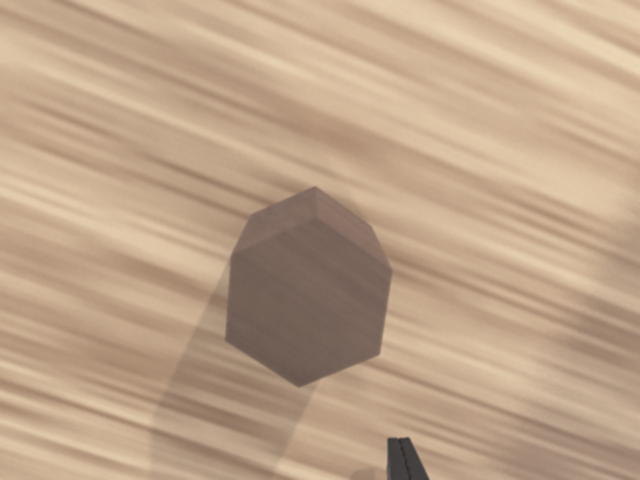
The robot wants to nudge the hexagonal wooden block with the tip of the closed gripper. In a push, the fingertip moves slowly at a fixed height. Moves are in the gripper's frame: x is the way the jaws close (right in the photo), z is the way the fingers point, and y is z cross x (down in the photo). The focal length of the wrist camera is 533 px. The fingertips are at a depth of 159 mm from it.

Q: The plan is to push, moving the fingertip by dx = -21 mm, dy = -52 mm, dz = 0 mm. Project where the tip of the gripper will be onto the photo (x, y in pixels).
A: [322, 289]

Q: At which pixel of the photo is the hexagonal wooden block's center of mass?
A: [307, 276]

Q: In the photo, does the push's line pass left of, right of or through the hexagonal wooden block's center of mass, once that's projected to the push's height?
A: Through it

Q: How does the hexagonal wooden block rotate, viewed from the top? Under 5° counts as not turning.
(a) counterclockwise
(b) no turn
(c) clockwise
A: b

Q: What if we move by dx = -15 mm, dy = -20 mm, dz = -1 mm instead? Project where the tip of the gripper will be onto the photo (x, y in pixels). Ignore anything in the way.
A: [348, 397]

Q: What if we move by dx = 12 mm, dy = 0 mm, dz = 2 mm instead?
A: [436, 447]

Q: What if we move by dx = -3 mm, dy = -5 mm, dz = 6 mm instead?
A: [386, 426]

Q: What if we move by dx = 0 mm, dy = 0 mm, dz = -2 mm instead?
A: [398, 455]
